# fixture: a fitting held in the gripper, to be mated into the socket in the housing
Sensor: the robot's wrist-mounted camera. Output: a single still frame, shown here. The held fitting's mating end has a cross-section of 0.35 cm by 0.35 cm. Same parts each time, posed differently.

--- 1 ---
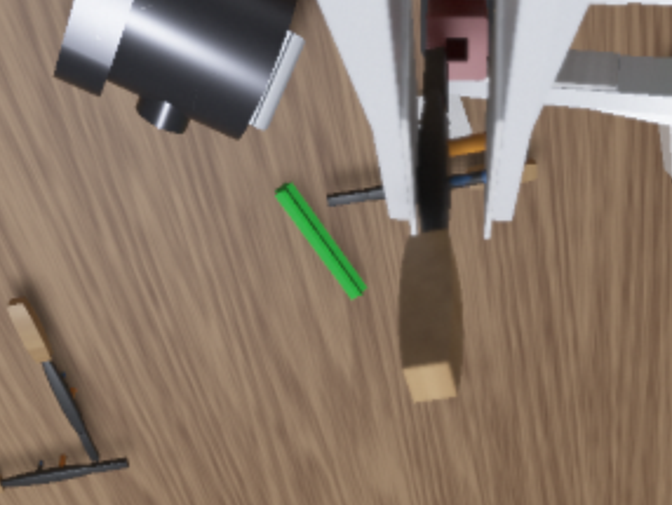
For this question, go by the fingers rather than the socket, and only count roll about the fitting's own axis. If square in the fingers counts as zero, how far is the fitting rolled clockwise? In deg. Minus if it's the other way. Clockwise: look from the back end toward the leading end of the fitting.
-12

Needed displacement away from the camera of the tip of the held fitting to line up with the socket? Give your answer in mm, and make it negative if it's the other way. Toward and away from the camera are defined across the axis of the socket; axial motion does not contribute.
0.0

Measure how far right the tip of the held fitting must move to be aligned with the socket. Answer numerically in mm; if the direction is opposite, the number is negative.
3.5

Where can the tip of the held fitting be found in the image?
(436, 57)

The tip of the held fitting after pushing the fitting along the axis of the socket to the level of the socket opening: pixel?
(436, 49)

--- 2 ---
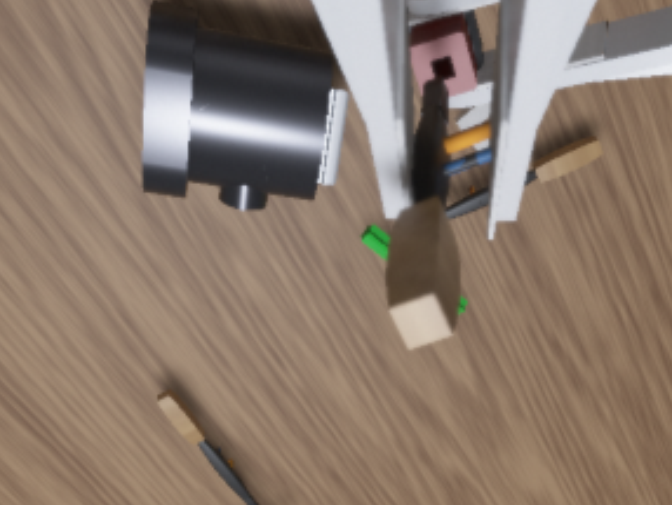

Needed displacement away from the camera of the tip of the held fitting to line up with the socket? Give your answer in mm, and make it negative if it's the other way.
0.6

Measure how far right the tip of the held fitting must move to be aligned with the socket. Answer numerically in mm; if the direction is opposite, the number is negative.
1.1

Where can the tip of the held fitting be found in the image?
(436, 87)

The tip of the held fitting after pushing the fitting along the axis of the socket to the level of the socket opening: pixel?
(437, 65)

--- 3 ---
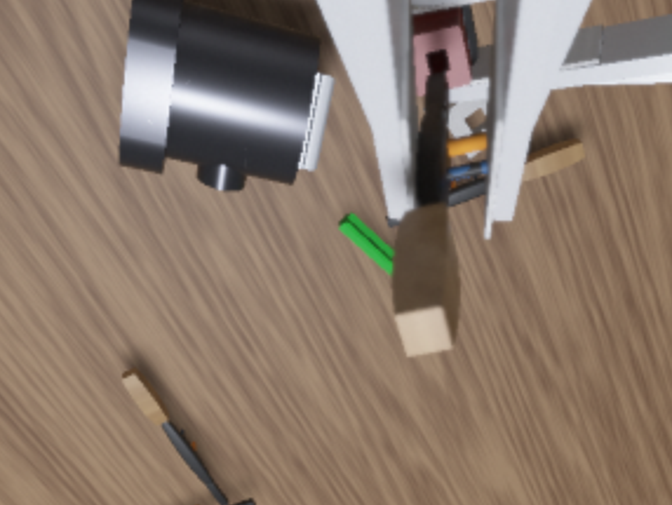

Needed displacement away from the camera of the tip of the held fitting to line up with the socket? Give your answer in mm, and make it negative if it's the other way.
0.1

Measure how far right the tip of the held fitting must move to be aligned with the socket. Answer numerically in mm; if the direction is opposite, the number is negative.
-0.2

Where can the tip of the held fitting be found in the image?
(438, 83)

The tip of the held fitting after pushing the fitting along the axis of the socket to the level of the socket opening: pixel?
(439, 61)

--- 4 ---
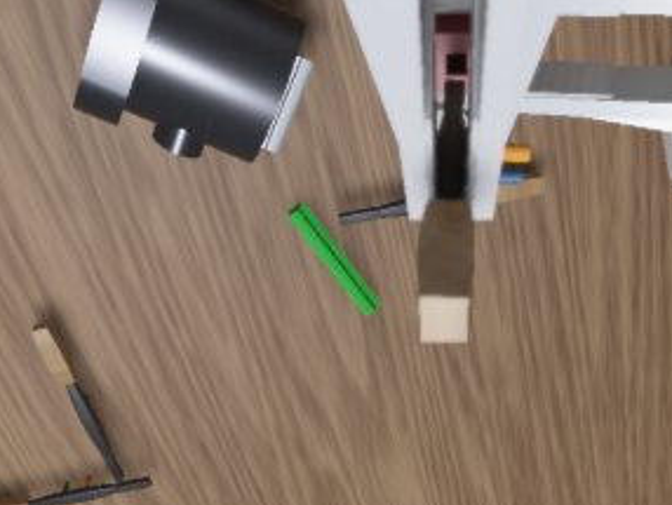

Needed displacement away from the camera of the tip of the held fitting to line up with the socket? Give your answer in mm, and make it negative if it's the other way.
-1.5

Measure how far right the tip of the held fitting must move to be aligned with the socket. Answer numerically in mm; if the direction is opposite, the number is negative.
0.3

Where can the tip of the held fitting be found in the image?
(454, 89)

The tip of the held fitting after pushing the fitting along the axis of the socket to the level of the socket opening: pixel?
(454, 73)

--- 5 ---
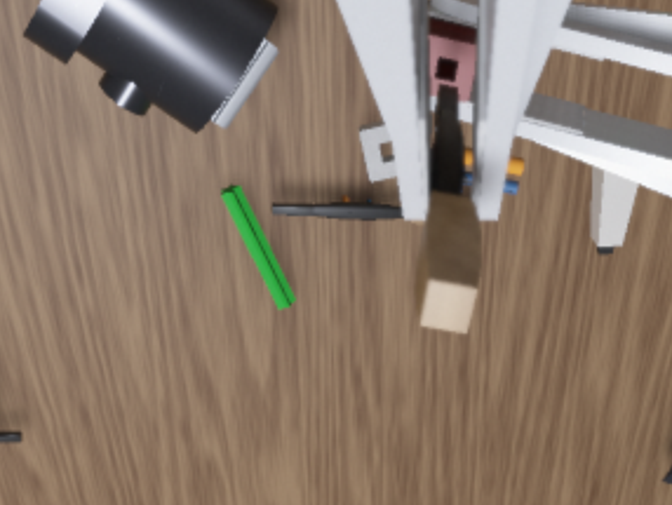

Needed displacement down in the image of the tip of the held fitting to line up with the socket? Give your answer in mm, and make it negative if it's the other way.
-0.1

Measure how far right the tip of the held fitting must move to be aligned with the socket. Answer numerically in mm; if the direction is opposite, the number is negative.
0.0

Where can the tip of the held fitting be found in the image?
(446, 95)

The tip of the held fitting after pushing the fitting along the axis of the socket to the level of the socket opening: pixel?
(446, 70)

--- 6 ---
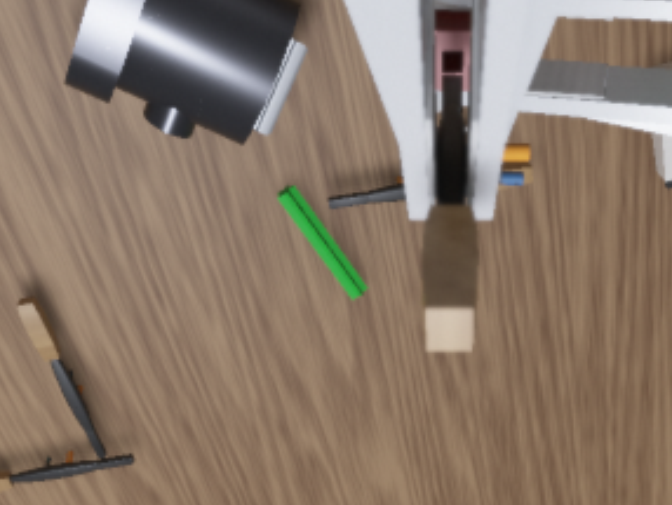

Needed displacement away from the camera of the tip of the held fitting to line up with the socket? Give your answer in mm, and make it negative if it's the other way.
0.0

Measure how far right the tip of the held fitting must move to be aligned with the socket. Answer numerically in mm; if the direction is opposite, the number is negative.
0.0

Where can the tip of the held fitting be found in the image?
(452, 84)

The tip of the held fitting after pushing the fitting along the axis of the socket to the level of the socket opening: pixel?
(452, 61)

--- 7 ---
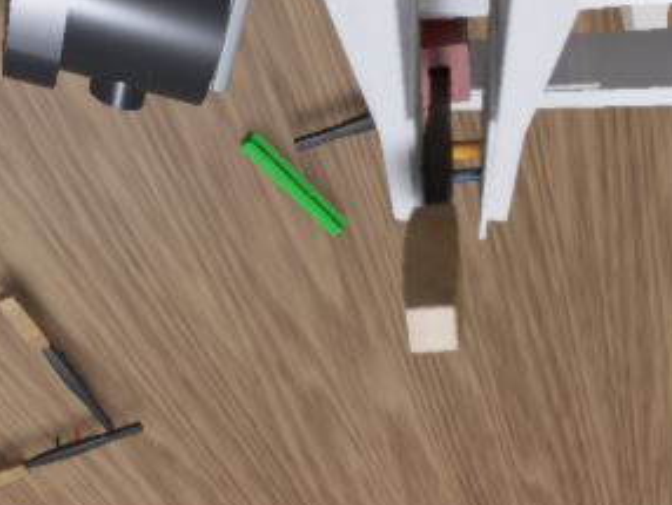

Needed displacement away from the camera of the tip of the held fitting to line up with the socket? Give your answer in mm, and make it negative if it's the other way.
-1.0

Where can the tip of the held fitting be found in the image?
(440, 84)

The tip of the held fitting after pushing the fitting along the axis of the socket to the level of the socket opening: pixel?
(440, 82)

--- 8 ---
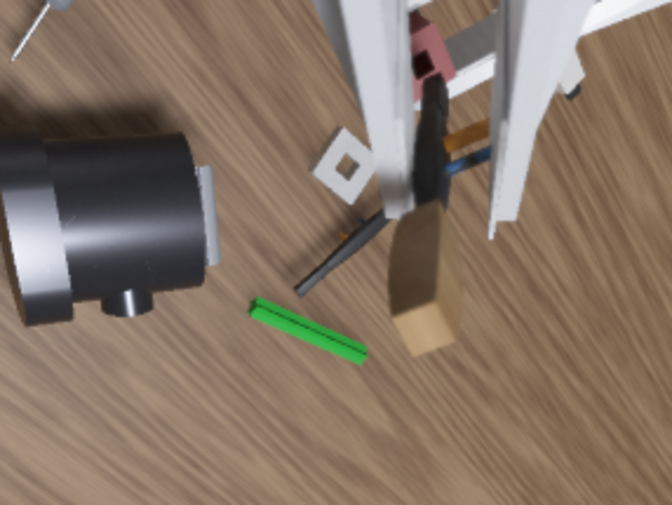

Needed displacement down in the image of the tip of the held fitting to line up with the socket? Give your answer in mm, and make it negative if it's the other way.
-1.5

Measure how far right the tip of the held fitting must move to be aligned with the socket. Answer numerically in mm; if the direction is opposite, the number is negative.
0.2

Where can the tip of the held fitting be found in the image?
(435, 84)

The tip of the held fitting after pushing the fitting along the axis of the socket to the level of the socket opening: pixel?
(420, 73)
